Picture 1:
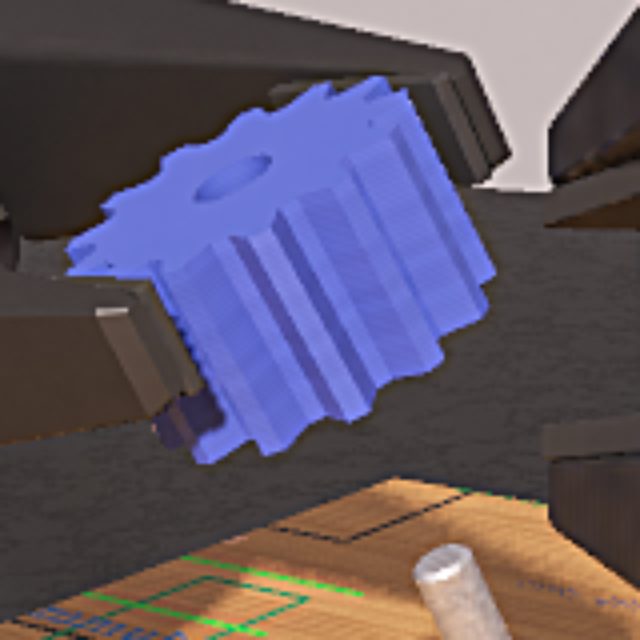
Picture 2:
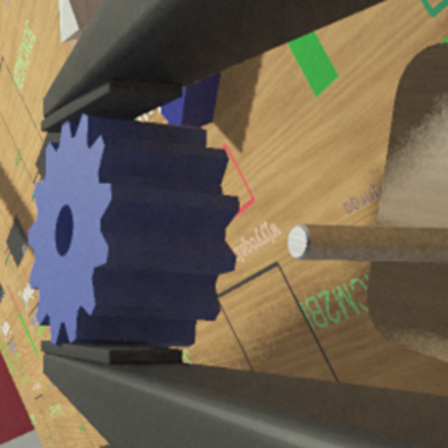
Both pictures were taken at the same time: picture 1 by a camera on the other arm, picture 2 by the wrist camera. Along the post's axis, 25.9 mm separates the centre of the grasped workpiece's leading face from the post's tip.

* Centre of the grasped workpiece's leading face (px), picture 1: x=326, y=352
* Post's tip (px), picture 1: x=439, y=559
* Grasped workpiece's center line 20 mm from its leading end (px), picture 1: x=238, y=189
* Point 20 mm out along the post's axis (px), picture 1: x=366, y=403
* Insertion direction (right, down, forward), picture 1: [0.40, 0.82, 0.41]
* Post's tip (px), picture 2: x=296, y=242
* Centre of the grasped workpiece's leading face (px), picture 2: x=178, y=239
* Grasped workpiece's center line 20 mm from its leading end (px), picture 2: x=71, y=231
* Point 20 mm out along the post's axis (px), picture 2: x=199, y=240
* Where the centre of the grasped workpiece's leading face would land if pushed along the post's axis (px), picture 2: x=307, y=241
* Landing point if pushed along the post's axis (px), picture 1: x=422, y=554
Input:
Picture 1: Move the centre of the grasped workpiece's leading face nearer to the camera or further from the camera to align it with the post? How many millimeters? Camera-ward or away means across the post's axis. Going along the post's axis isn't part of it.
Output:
Nearer, 3 mm
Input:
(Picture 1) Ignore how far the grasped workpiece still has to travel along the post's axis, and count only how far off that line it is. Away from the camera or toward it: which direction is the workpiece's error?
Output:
Away from the camera.
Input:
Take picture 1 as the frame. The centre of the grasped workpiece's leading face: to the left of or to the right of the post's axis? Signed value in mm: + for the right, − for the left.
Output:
-1
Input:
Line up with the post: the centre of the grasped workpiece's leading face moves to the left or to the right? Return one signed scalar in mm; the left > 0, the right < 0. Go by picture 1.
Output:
-1
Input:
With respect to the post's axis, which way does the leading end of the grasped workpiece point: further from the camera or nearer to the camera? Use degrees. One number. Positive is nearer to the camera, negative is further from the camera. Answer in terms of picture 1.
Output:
-0.6
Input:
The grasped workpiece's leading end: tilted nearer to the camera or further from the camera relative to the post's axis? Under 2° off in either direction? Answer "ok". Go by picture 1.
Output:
ok
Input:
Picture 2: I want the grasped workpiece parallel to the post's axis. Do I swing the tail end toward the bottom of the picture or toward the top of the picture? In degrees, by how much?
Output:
Down, 3.0°
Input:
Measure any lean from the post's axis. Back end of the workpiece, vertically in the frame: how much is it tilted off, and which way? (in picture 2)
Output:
3.0°, up
